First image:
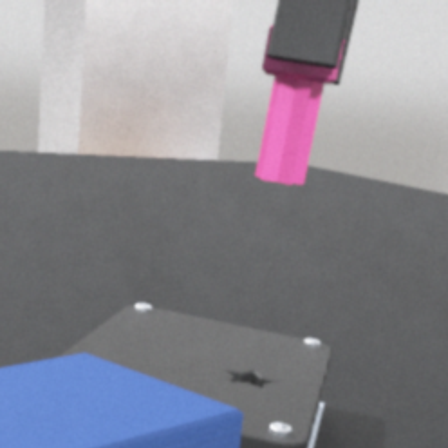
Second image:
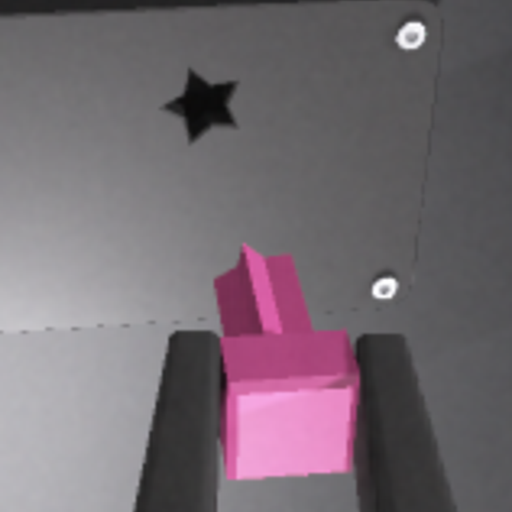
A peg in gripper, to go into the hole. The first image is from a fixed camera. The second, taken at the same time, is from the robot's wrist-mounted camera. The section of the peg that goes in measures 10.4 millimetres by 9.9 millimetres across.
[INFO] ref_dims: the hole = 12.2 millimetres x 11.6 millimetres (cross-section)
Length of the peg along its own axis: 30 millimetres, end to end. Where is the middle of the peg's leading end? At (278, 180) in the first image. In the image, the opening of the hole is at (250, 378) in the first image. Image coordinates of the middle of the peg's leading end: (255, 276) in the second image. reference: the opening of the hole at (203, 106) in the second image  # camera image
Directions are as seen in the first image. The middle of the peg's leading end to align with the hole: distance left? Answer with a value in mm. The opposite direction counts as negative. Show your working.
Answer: Leading end at (278, 180), hole at (250, 378)
Gap along the axis ≈ 44.6 mm
Pushed straight in, it lands at (239, 378)
Its miss has a component of 10.8 px left
Scale that way ≈ 4.39 px/mm
Offset = 10.8 / 4.39 = 2.5 mm
So: -2.5
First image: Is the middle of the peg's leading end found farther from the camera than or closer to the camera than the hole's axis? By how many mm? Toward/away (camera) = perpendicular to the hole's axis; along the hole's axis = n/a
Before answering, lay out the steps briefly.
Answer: The first image: leading end at (278, 180), hole at (250, 378)
The second image: leading end at (255, 276), hole at (203, 106)
Let g be the gap along the axis, d the offset away from the first image's camera, and s the offset to the right in the first image
s ≈ -2.5 mm
In the first image it looks 42.1 mm out along the axis: 0.96 g + 0.29 d = 42.1
In the second image it looks 1.7 mm across the axis (right is positive): -0.99 d + 0.1 s = 1.7
Solving: g = 44.4 mm, d = -2.0 mm
So: closer, 2.0 mm
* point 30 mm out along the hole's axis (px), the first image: (276, 249)
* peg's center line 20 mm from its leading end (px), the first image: (298, 81)
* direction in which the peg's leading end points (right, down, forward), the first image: [-0.14, 0.93, 0.35]
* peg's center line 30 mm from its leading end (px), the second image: (293, 434)
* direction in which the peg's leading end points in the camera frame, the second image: [-0.10, -0.59, 0.80]
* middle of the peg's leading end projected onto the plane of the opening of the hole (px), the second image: (217, 119)
